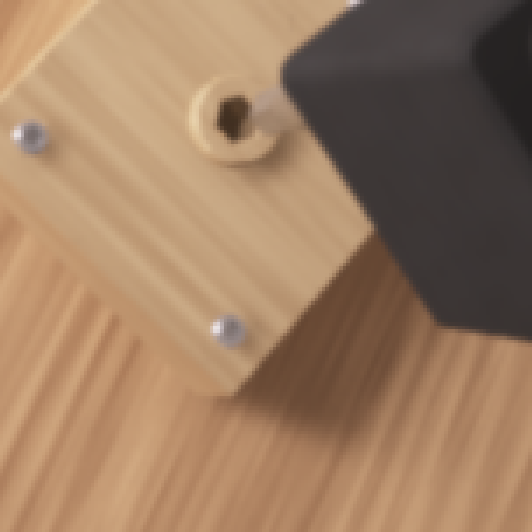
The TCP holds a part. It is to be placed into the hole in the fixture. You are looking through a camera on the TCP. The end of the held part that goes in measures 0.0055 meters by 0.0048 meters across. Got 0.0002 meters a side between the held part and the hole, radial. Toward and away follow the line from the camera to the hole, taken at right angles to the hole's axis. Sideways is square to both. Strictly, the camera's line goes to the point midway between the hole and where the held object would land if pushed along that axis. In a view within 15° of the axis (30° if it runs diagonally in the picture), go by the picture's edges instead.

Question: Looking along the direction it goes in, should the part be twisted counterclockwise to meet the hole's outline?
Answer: Yes.
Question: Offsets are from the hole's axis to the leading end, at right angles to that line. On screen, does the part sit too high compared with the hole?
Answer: No
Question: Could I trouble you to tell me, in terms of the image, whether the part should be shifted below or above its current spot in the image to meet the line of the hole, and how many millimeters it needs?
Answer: Above, 0.8 mm
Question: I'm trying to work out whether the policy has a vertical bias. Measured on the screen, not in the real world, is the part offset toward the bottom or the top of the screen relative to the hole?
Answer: Bottom
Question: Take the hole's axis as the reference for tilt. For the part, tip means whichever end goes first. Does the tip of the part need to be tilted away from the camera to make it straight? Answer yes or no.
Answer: no
